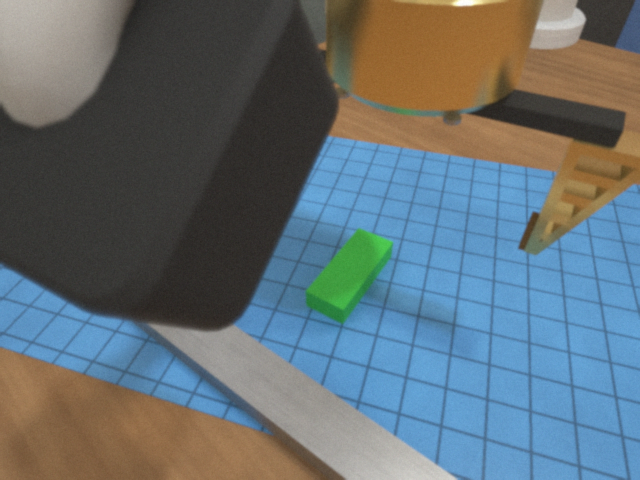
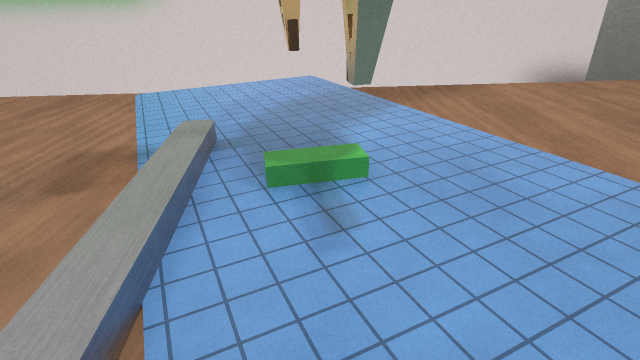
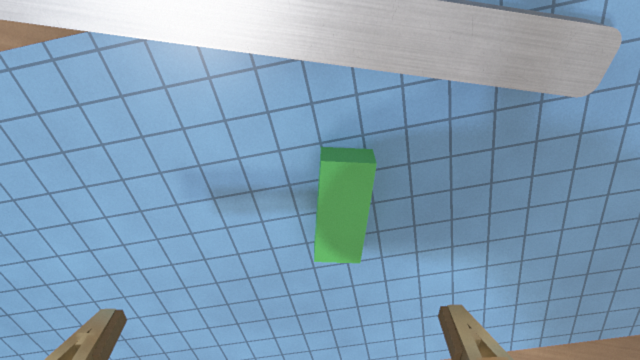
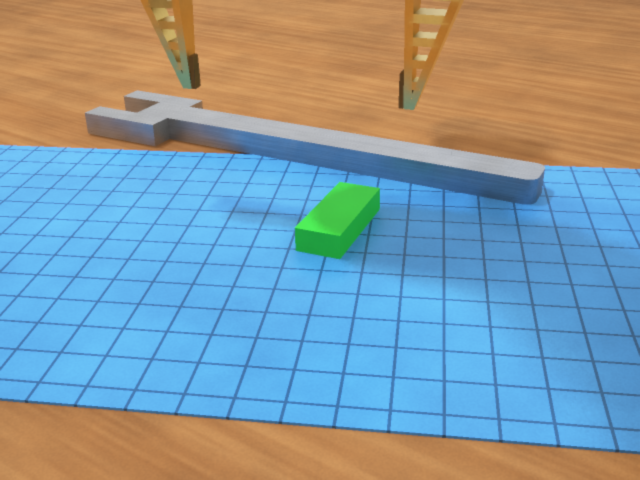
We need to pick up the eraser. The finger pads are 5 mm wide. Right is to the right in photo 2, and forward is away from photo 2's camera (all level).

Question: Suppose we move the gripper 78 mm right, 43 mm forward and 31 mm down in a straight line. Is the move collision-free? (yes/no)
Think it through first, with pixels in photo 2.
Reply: Path of the gripper's tip: [316, 61] to [462, 106]
Height above the table: 59 mm to 28 mm
Nothing is in the way.
Answer: yes
